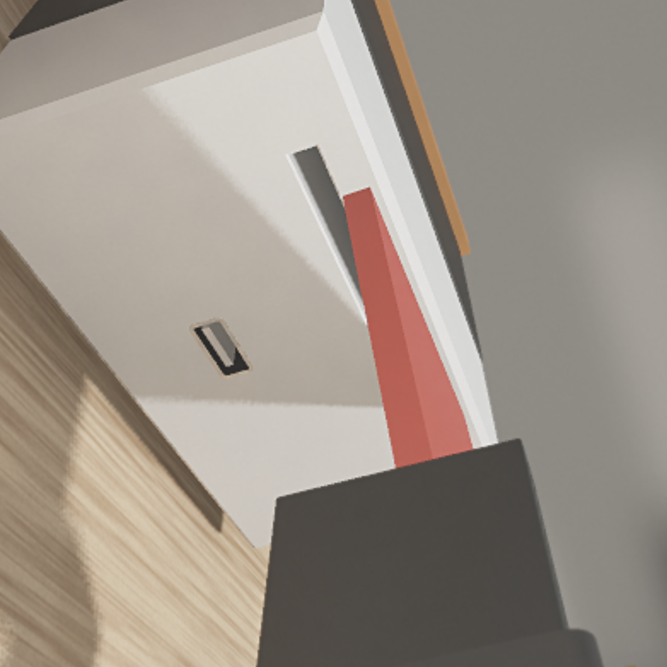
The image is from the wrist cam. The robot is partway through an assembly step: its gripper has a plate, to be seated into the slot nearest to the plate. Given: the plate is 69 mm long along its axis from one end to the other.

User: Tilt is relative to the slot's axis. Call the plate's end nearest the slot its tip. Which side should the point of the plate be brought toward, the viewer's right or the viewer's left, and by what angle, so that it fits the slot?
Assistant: The viewer's right, 6°

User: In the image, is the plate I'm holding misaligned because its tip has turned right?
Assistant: No

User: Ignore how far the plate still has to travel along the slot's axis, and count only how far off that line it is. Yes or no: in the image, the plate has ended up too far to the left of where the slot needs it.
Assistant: No

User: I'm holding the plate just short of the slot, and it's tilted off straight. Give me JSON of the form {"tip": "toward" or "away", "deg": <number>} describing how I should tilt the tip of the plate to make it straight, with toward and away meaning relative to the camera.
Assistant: {"tip": "away", "deg": 10}

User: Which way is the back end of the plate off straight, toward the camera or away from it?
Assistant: Away from the camera, by 10°.

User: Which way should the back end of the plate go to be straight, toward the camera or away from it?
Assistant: Toward the camera, by 10°.

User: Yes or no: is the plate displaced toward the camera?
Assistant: Yes
